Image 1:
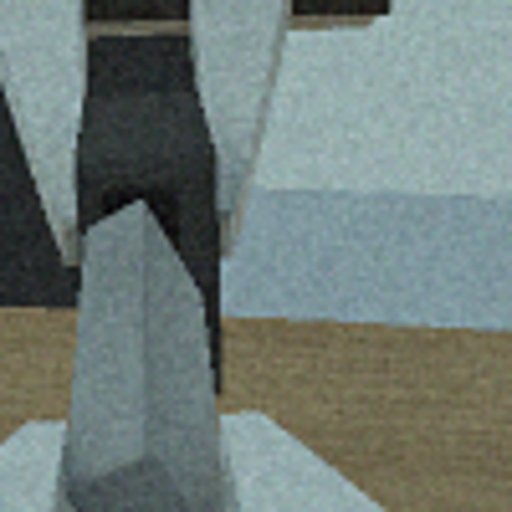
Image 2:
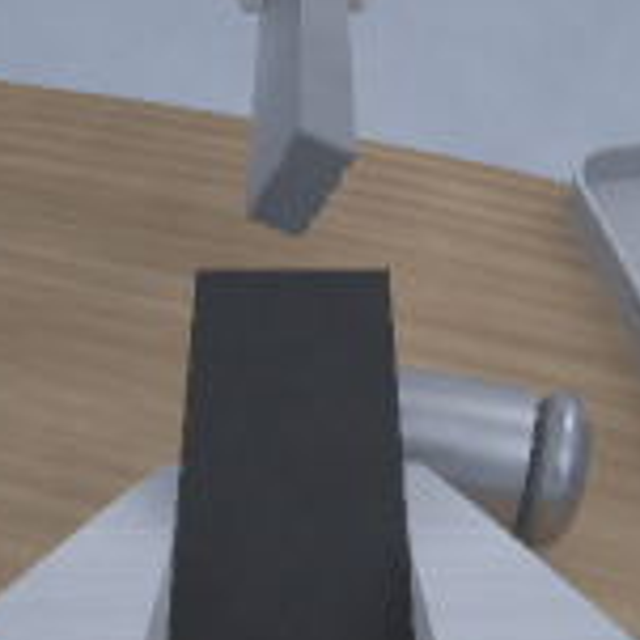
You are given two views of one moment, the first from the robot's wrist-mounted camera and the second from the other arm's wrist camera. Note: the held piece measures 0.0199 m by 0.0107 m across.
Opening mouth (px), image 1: (142, 252)
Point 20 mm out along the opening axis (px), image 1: (144, 287)

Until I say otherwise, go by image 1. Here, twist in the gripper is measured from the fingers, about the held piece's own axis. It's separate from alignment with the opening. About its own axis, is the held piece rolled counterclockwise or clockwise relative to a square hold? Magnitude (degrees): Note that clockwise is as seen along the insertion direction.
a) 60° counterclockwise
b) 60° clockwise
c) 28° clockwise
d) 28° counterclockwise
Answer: d
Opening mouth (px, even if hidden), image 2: (301, 344)
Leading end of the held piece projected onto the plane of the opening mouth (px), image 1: (142, 216)
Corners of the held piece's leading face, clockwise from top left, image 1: (90, 231), (140, 203), (197, 296), (148, 322)

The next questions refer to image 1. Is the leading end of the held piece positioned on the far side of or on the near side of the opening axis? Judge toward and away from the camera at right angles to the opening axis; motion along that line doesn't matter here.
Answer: Near side

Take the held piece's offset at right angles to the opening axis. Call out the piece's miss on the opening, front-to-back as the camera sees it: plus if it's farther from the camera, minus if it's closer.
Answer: -6.8 mm
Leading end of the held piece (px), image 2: (299, 187)
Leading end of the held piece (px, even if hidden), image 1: (144, 264)

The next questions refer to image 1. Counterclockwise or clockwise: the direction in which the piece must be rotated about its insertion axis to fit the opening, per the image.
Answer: clockwise
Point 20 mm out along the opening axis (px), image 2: (301, 253)
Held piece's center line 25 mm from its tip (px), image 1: (146, 325)
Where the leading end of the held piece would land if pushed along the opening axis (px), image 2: (299, 311)
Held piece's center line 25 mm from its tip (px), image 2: (300, 106)
